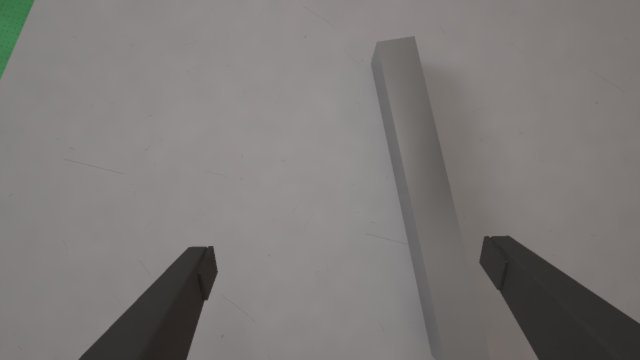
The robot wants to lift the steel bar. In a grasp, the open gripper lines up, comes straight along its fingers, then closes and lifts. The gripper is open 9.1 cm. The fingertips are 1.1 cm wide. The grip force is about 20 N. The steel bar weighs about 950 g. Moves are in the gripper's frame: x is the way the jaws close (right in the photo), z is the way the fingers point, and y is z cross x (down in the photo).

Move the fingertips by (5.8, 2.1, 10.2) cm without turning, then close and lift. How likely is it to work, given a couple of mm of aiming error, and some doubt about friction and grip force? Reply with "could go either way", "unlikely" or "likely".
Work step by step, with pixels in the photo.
Open fingertips: (354, 182) and (499, 177)
Their height above the table: 0.9 cm
Way in: clear.
The fingers overlap it by 2.5 cm from their tips.
Width at the pads: 2.5 cm
Once gripped, the pads press on it about 5° from head-on.
Weight: about 950 g
Center of mass: (422, 192)
The pads can hold that.
Answer: likely

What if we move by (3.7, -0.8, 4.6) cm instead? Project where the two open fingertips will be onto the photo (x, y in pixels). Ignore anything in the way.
(320, 177) and (522, 170)

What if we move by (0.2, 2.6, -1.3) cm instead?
(224, 344) and (491, 334)

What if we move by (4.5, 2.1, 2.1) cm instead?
(342, 265) and (558, 258)
